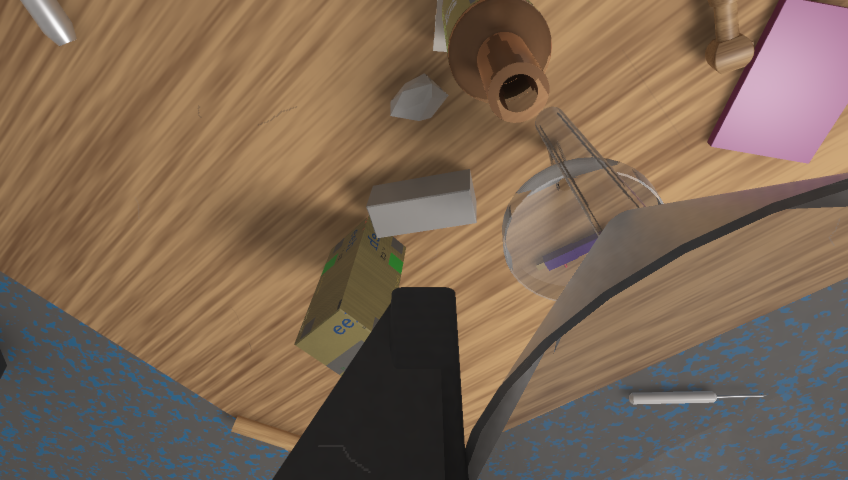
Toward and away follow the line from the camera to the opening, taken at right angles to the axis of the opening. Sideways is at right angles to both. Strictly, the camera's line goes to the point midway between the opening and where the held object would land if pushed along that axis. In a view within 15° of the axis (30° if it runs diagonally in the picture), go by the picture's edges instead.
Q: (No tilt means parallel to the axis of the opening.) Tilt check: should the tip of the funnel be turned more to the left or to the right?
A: right
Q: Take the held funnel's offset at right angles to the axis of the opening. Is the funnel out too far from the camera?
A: Yes
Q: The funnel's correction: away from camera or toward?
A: Toward the camera.
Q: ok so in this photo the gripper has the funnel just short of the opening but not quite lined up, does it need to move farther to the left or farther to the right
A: farther to the left
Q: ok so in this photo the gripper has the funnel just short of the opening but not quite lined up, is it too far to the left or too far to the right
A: too far to the right
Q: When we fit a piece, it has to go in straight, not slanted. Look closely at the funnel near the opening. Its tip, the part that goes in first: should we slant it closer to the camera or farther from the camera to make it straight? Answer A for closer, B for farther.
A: B
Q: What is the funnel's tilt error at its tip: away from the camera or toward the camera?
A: The tip is off by 2° toward the camera.
